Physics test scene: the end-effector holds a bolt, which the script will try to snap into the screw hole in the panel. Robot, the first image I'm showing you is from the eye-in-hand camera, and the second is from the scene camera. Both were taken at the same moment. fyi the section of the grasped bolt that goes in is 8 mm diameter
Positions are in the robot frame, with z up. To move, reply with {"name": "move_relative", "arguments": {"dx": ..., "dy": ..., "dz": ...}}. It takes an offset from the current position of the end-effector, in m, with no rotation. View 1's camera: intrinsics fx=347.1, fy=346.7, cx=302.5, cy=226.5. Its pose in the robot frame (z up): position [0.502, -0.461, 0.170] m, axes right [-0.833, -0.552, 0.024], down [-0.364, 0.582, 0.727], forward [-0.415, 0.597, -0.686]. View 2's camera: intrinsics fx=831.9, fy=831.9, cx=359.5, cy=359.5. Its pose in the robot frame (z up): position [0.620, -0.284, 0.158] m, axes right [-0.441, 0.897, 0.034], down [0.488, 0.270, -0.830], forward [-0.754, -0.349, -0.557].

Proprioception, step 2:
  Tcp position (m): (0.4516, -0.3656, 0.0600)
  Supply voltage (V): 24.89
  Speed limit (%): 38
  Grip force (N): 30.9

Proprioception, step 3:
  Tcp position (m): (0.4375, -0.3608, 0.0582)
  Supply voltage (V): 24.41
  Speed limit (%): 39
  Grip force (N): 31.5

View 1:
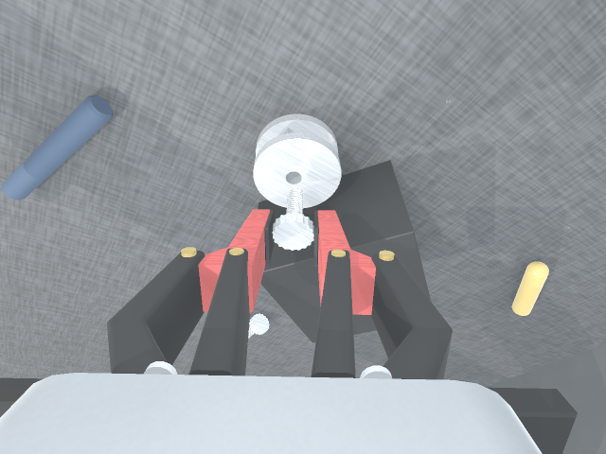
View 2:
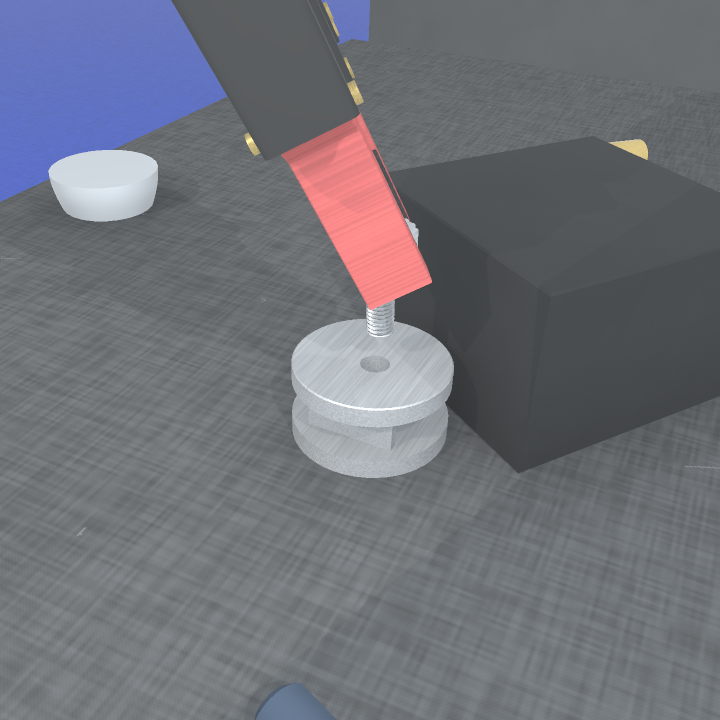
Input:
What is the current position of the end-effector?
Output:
(0.4375, -0.3608, 0.0582)
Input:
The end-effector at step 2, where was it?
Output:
(0.4516, -0.3656, 0.0600)
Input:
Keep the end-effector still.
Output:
{"name": "move_relative", "arguments": {"dx": 0.0000, "dy": 0.0000, "dz": 0.0000}}
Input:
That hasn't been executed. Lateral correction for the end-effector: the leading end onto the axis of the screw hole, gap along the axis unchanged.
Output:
{"name": "move_relative", "arguments": {"dx": 0.0013, "dy": -0.0004, "dz": 0.0000}}
